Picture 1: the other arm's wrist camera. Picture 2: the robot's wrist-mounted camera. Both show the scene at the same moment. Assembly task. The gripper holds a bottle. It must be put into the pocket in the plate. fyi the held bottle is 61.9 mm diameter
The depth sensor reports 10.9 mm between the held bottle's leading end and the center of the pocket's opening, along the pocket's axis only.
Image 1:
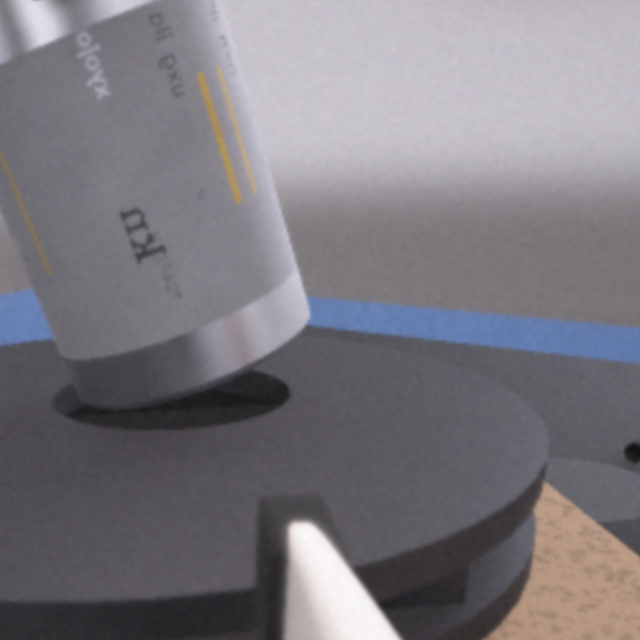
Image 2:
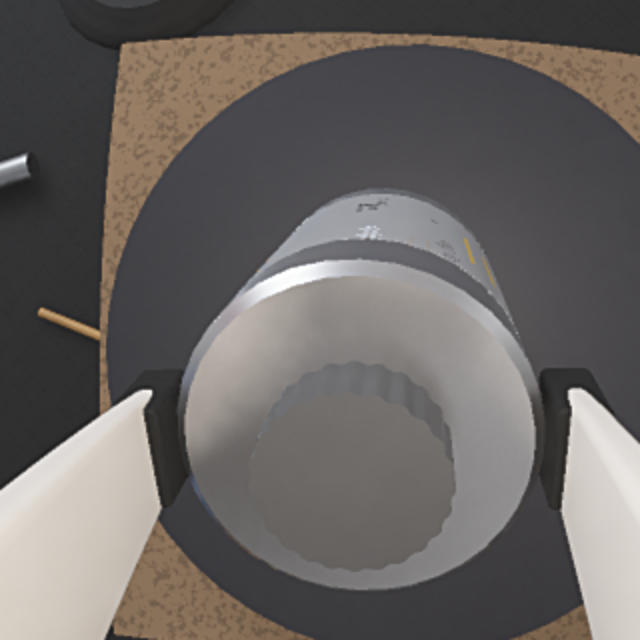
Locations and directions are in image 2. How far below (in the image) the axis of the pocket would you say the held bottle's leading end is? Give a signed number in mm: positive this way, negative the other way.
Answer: -5.4

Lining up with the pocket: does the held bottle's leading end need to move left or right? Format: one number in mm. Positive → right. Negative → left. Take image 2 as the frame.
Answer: -8.2

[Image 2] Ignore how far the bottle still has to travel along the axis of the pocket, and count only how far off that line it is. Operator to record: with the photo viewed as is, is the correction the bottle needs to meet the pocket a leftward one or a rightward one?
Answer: Leftward

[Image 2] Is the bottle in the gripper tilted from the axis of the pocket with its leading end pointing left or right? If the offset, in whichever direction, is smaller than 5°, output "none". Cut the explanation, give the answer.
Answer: none

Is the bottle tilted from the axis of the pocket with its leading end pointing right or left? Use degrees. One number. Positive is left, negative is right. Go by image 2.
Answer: -1

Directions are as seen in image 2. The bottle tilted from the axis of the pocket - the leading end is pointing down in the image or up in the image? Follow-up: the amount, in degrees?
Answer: 18° up
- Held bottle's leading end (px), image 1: (194, 358)
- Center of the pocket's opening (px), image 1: (171, 393)
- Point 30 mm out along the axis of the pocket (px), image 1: (166, 277)
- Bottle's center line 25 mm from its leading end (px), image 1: (160, 262)
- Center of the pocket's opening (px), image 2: (357, 315)
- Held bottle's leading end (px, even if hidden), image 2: (383, 295)
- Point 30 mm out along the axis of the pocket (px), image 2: (349, 314)
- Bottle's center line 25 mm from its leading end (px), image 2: (379, 322)
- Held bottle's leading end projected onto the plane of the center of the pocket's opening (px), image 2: (385, 297)
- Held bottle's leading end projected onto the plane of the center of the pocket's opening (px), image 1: (195, 400)

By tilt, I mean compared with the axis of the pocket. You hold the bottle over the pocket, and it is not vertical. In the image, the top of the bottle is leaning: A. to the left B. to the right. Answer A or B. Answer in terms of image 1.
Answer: A

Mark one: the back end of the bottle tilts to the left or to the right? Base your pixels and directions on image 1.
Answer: left
